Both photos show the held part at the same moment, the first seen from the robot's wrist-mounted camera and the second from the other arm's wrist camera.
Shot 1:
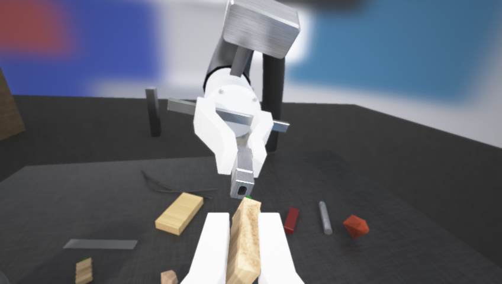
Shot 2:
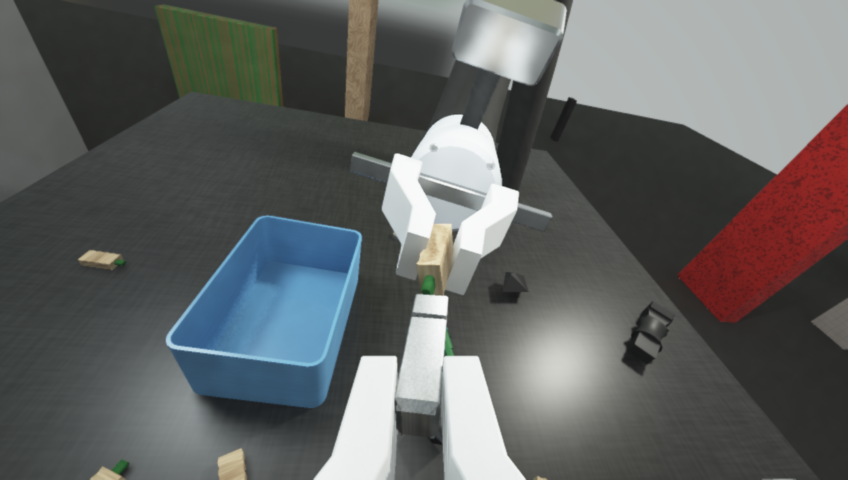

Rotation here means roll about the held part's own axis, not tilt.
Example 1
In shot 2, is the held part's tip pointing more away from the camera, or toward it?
toward

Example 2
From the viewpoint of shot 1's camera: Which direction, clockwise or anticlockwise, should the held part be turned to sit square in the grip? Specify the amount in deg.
anticlockwise, 21.8°
